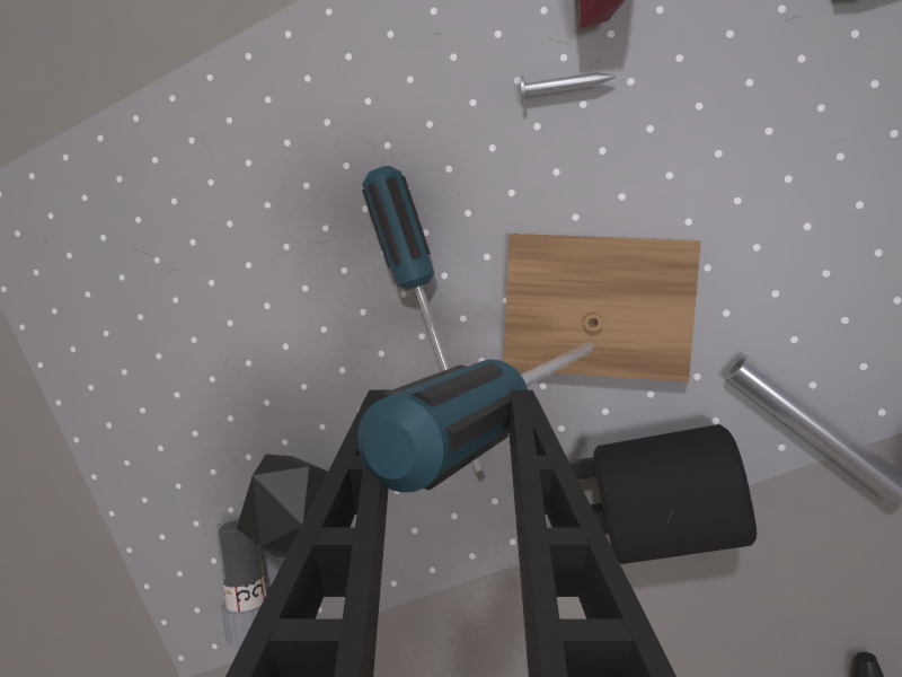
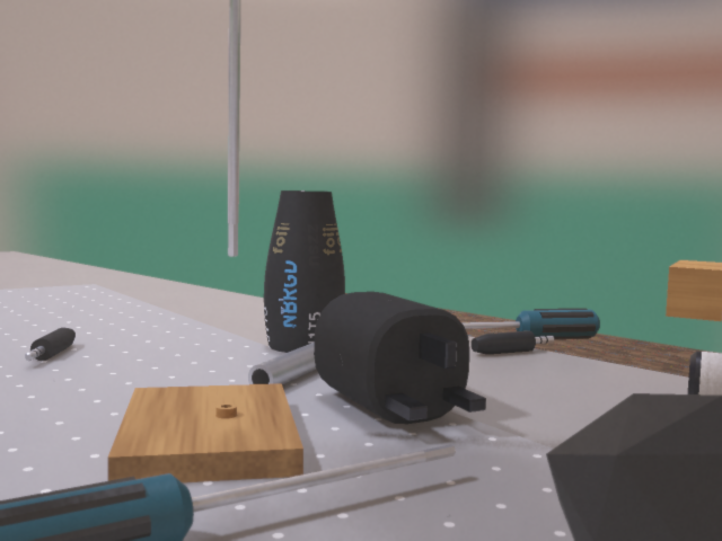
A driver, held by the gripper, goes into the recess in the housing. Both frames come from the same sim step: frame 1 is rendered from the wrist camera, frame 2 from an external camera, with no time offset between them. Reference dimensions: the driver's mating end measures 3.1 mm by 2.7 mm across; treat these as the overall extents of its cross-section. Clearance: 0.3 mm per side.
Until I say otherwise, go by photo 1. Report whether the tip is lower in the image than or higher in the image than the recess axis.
Lower
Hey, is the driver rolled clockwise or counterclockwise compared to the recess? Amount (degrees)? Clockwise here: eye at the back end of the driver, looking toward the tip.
Unclear from this view: probably between 11° clockwise and 19° counterclockwise. I'd look again from closer, or from another side.
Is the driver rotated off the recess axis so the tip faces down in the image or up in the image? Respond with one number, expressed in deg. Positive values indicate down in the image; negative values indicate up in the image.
+1
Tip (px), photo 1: (589,347)
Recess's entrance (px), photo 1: (593,322)
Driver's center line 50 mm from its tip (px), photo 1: (534,375)
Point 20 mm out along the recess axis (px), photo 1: (594,330)
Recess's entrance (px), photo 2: (226,406)
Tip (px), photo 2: (232,255)
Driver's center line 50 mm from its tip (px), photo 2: (234,80)
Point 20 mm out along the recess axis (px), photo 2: (226,341)
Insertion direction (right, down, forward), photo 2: [-0.02, 0.99, 0.11]
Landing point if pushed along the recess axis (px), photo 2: (232,407)
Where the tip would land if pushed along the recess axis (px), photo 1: (587,326)
